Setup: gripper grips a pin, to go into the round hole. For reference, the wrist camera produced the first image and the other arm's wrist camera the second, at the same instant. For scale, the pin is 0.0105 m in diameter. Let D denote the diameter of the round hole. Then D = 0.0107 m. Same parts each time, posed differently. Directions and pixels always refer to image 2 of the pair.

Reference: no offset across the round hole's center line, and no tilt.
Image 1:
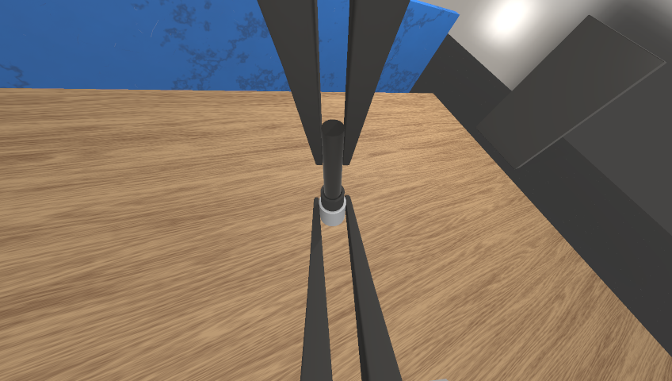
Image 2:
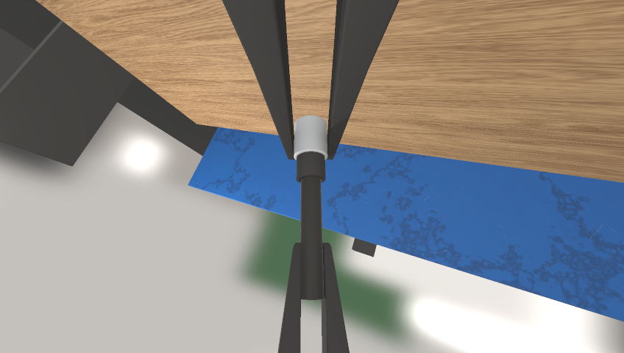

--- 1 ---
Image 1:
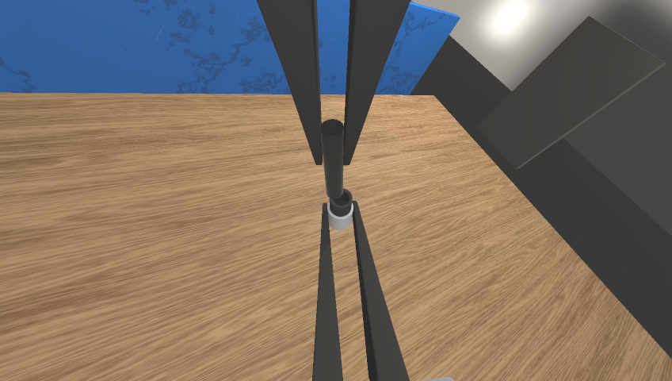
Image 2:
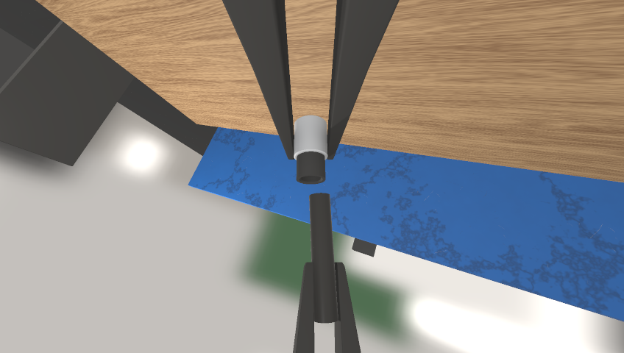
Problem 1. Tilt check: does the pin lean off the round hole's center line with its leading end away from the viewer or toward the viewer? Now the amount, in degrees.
0.8° toward
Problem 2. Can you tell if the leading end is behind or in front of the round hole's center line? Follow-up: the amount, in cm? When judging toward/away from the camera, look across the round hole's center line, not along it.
0.01 cm in front
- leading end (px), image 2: (319, 195)
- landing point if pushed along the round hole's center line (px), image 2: (319, 179)
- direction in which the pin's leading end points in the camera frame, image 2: [-0.04, -0.94, 0.34]
